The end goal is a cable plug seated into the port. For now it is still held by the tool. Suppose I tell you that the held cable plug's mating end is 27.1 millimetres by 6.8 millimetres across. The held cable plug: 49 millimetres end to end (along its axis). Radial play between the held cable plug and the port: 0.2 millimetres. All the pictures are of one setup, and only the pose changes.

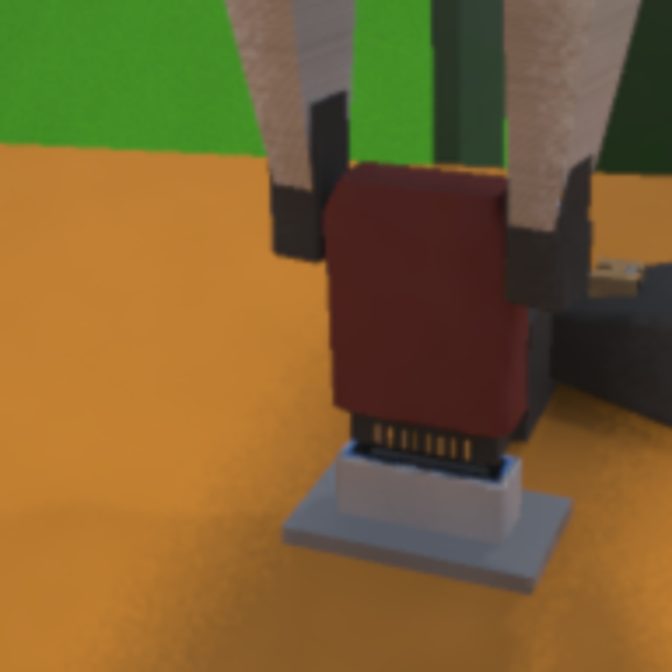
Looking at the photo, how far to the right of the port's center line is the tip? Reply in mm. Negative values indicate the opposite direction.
0

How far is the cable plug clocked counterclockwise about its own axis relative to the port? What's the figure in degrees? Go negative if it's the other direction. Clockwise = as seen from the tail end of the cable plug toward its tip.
0.0

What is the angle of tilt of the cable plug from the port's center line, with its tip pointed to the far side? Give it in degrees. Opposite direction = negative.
0.1

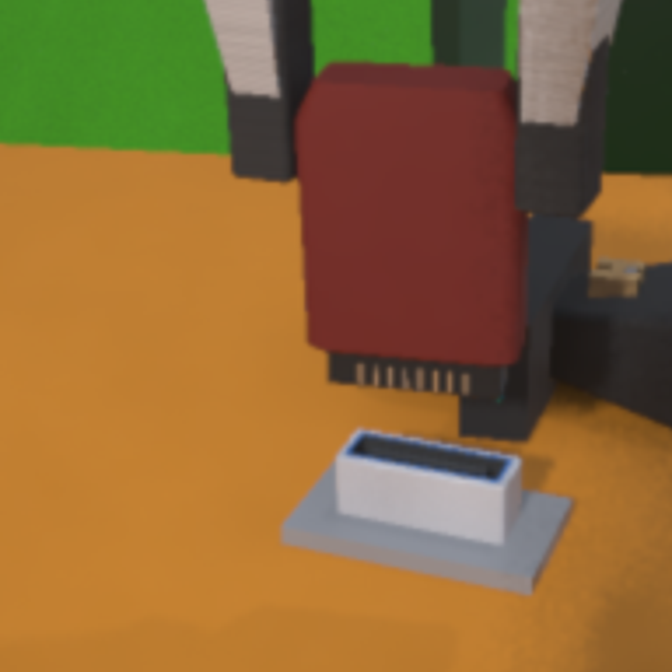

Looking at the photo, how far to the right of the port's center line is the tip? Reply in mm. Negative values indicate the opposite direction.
-2

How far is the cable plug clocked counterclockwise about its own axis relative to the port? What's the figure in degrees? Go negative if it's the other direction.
9.1

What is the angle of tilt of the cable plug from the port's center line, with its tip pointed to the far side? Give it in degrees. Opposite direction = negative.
2.0

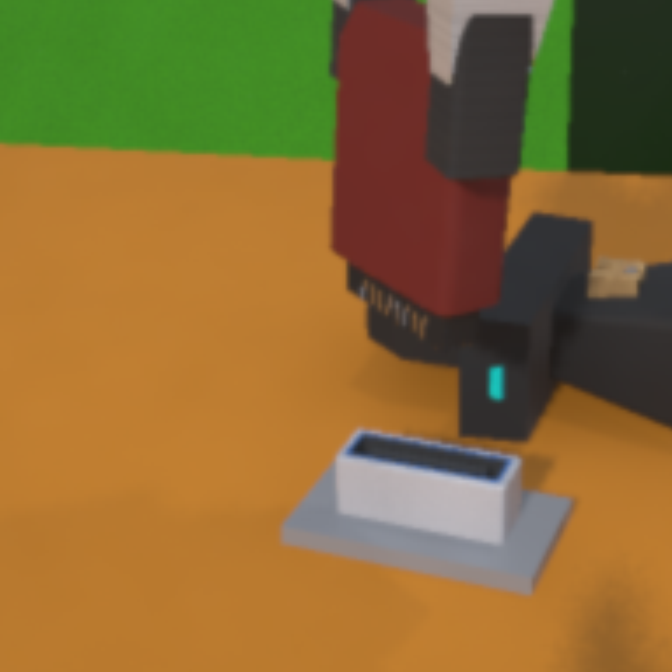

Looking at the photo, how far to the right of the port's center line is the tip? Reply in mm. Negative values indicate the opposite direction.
-3

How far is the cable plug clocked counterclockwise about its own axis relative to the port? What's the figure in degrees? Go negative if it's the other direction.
-32.4

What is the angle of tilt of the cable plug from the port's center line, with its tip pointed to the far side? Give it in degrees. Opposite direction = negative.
-0.3

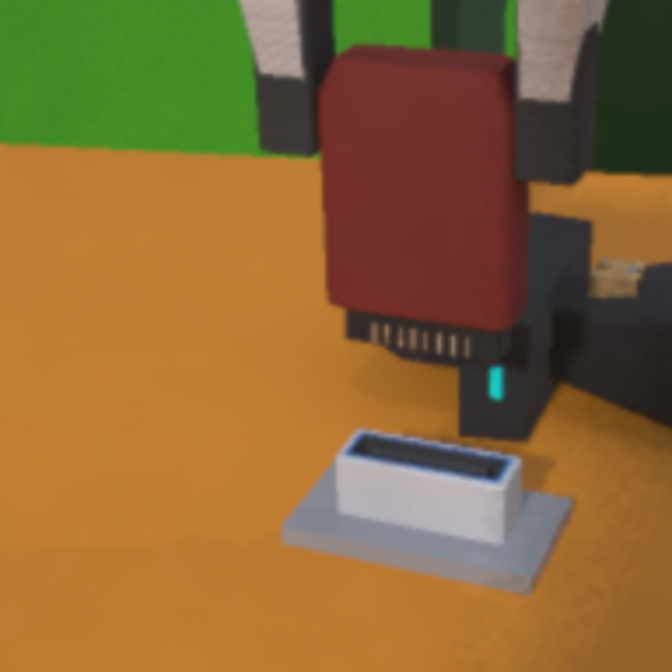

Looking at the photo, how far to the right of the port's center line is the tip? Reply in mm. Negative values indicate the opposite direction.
0

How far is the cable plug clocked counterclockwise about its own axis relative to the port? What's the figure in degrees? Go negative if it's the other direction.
0.0

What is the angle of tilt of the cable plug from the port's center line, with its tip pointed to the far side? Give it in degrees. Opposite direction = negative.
0.0

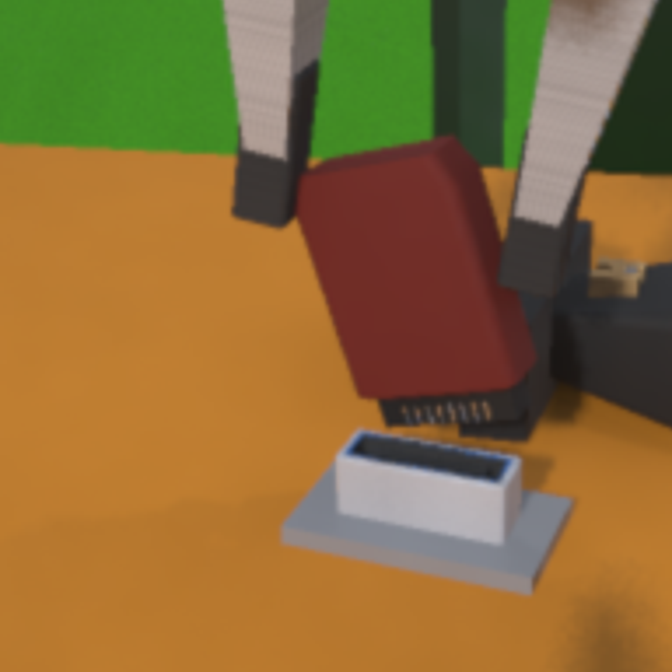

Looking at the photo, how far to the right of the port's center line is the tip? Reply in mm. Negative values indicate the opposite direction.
5

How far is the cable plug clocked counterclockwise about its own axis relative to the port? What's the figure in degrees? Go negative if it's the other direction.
-6.0

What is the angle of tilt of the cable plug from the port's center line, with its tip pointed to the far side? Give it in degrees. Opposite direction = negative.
-5.7

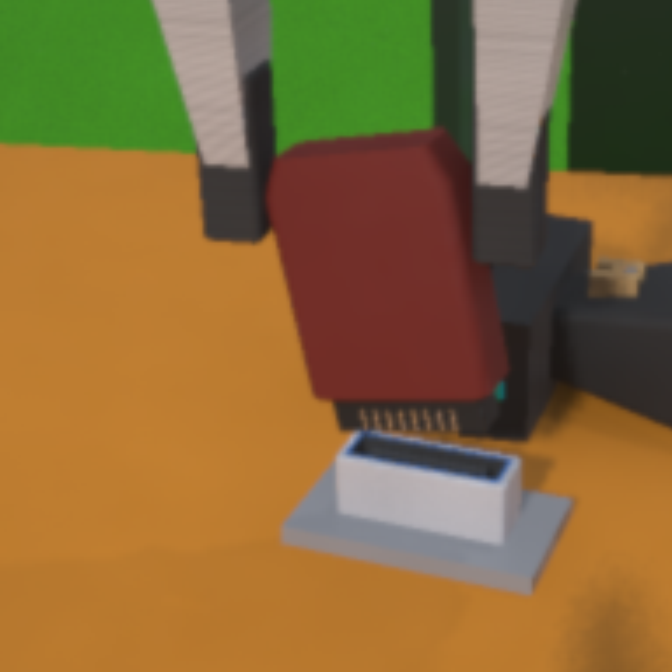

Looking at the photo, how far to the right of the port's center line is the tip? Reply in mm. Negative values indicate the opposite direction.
-2

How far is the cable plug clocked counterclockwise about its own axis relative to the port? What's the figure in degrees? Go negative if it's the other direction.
-1.1

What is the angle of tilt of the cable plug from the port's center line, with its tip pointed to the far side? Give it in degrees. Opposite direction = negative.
-4.5

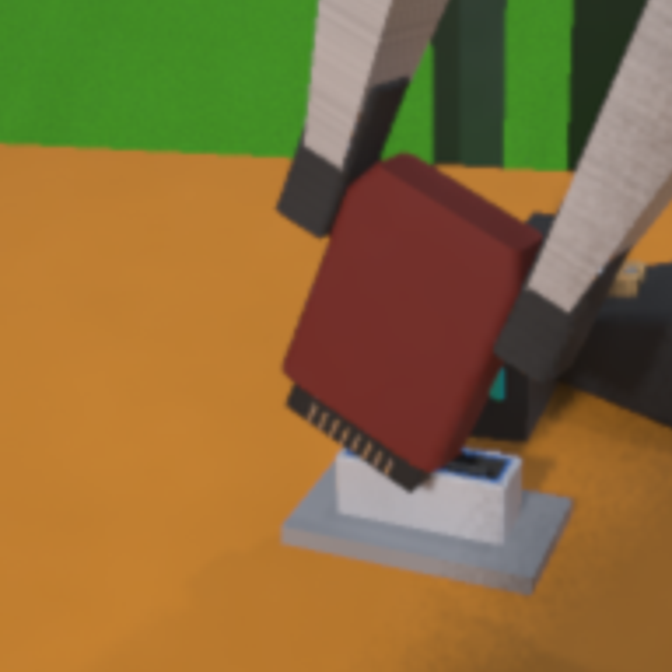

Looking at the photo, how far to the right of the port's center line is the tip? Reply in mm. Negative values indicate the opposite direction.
-12

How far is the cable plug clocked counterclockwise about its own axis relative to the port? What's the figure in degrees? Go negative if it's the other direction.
-10.1

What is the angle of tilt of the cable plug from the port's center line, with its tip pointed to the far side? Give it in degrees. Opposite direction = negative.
6.8

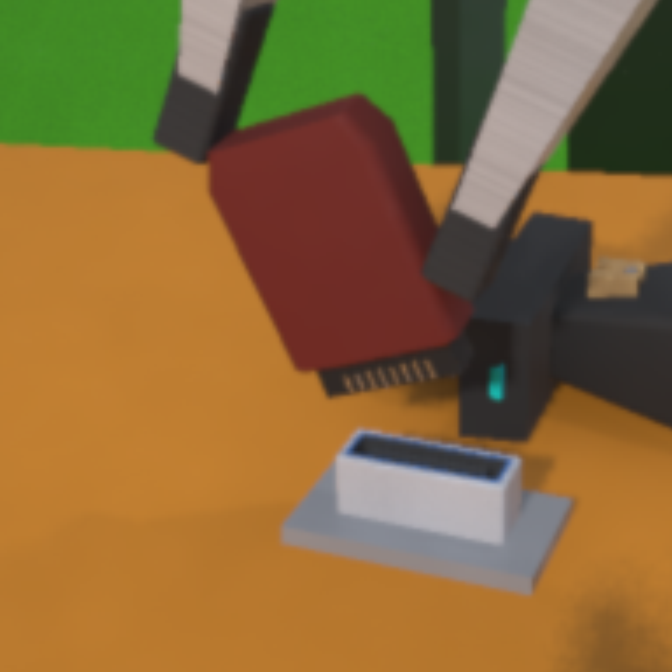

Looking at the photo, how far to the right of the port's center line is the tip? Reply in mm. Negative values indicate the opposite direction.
-5

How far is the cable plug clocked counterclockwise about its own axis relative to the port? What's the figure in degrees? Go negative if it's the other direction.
0.0

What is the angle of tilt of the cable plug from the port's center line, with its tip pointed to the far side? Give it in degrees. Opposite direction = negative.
-2.1
